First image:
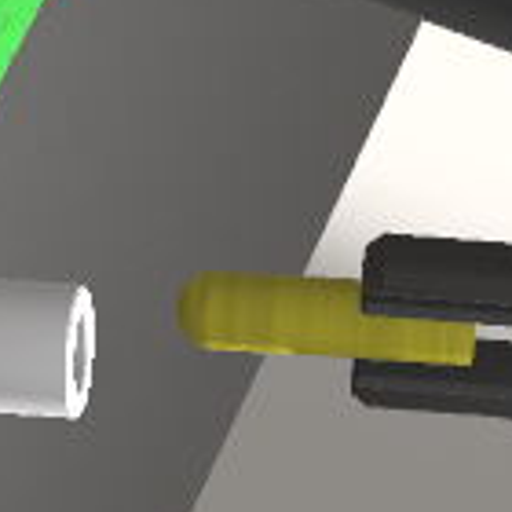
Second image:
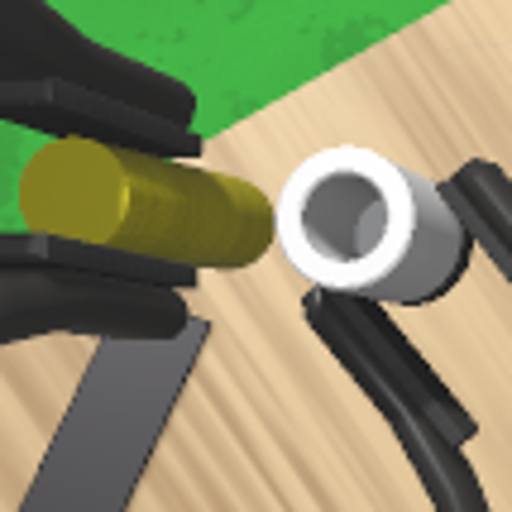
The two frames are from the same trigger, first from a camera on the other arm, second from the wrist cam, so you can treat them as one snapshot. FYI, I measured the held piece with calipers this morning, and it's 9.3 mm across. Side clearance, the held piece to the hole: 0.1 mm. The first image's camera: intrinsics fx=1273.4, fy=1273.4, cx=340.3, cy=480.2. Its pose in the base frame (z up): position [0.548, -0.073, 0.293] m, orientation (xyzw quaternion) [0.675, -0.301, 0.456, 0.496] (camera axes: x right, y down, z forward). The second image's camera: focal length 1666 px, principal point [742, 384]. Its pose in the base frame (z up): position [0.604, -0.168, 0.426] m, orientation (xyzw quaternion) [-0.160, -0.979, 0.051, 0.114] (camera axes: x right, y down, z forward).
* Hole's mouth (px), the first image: [82, 352]
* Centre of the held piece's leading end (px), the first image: [176, 307]
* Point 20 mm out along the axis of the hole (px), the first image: [252, 365]
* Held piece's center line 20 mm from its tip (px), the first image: [344, 318]
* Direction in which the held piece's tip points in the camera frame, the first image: [-1.00, -0.07, 0.03]
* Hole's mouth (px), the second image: [343, 217]
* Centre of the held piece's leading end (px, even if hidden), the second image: [245, 226]
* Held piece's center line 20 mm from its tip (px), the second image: [157, 210]
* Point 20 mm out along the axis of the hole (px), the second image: [266, 190]
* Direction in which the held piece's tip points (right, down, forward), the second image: [0.10, -0.02, 1.00]
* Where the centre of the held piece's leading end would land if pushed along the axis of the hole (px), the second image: [285, 238]
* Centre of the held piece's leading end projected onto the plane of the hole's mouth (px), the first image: [89, 300]

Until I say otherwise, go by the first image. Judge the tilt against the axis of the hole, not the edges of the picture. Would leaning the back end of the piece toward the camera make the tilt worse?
Yes

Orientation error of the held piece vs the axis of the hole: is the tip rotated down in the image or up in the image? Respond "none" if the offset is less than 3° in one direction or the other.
none

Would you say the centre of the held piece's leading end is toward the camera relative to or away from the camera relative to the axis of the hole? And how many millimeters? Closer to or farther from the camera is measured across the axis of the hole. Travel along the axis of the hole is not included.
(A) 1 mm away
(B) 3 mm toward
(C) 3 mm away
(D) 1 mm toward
C

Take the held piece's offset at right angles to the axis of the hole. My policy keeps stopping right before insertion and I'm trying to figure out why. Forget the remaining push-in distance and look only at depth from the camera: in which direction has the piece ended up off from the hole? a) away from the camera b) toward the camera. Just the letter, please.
a

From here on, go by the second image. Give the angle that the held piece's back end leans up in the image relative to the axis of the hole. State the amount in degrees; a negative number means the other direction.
-2
